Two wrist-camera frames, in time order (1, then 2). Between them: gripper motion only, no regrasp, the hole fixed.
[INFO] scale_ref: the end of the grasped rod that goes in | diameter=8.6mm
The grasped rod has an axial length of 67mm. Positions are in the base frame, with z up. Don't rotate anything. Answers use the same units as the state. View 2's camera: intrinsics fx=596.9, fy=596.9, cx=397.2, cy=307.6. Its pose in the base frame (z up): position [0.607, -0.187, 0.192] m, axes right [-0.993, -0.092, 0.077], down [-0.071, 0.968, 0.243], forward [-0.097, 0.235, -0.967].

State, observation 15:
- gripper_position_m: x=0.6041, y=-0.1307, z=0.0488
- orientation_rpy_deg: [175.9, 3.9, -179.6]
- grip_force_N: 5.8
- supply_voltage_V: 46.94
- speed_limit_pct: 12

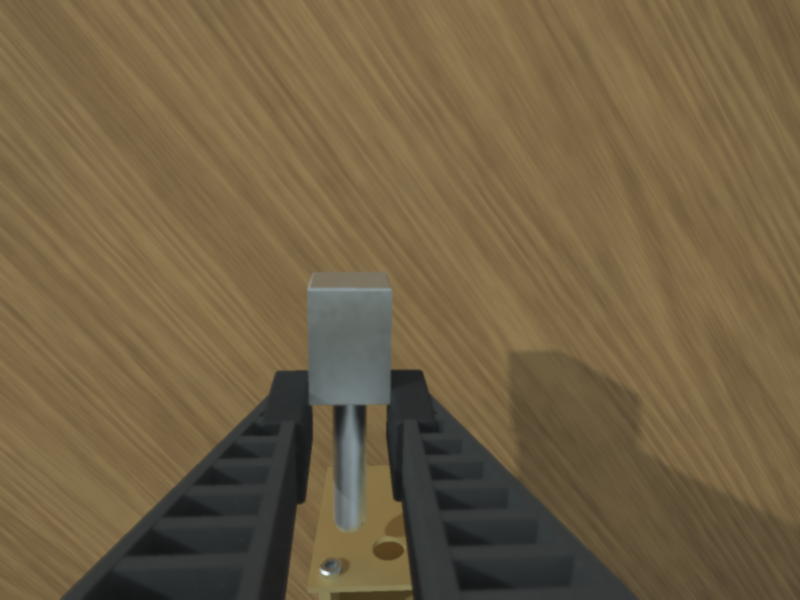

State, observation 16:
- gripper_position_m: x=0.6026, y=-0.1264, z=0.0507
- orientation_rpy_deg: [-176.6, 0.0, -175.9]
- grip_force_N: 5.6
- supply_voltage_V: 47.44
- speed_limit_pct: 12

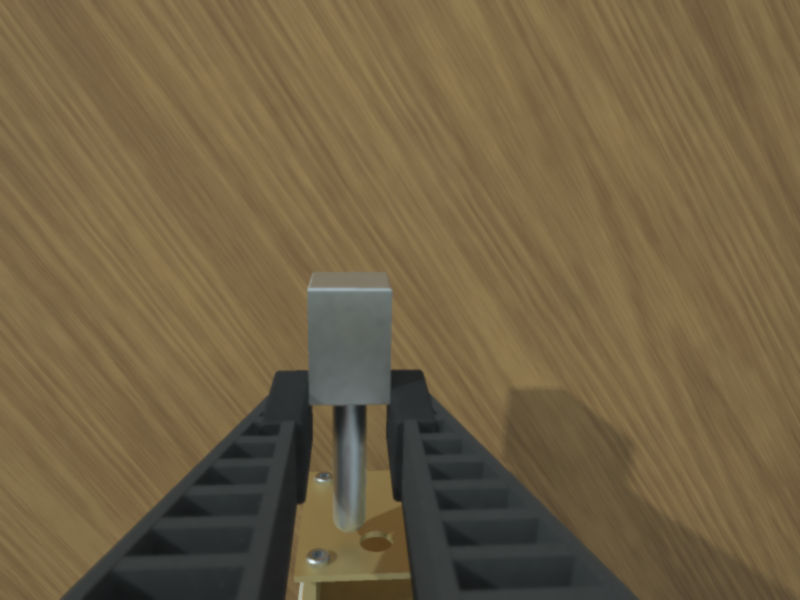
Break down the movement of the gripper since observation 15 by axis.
x=-0.0015, y=0.0043, z=0.0019
